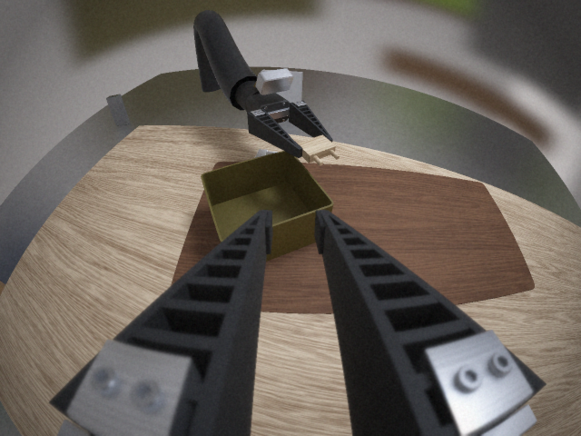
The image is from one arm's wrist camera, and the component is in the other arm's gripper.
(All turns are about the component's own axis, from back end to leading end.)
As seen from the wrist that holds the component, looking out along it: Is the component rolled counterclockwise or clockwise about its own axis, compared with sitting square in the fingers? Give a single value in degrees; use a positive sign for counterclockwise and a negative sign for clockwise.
-3

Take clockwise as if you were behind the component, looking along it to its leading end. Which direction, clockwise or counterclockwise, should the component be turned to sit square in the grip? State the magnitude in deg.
3 degrees counterclockwise
